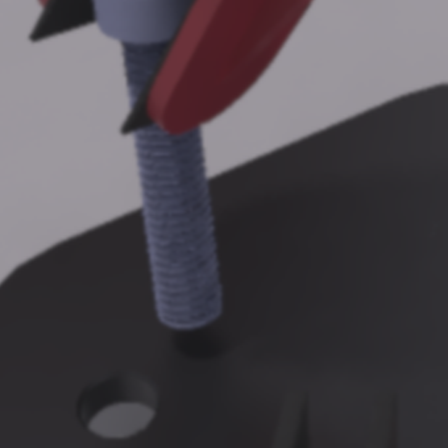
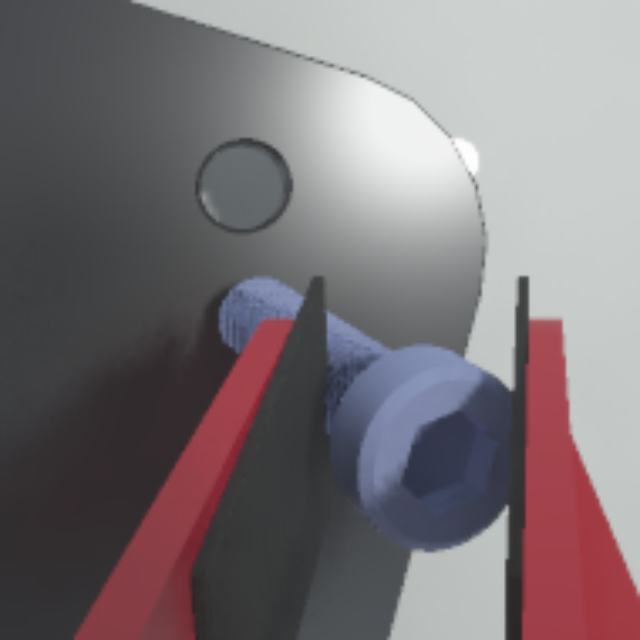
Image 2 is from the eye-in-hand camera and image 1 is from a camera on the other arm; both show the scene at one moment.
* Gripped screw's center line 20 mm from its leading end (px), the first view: (172, 170)
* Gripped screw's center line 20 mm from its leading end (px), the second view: (321, 363)
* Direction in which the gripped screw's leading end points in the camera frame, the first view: [0.03, 0.89, 0.45]
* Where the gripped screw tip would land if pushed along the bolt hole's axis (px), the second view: (253, 312)
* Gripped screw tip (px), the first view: (190, 310)
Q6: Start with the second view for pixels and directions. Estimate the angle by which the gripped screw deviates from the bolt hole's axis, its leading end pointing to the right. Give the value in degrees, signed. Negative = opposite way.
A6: -11
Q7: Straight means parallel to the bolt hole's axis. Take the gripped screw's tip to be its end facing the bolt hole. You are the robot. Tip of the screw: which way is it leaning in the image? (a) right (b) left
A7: b
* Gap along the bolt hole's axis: 4.4 mm
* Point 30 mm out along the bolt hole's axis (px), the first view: (87, 232)
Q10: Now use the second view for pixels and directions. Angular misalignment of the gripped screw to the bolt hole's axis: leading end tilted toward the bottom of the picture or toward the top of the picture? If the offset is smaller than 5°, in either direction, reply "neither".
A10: Up
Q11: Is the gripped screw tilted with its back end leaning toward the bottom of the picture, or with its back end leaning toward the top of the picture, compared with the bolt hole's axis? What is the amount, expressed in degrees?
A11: Down, 9°
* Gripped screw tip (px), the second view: (256, 315)
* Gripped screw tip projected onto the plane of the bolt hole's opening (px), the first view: (193, 333)
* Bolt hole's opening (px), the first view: (118, 403)
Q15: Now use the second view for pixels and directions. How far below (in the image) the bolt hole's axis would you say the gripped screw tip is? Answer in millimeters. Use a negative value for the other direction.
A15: +13.0
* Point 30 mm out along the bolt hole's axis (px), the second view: (271, 170)
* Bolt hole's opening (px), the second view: (244, 185)
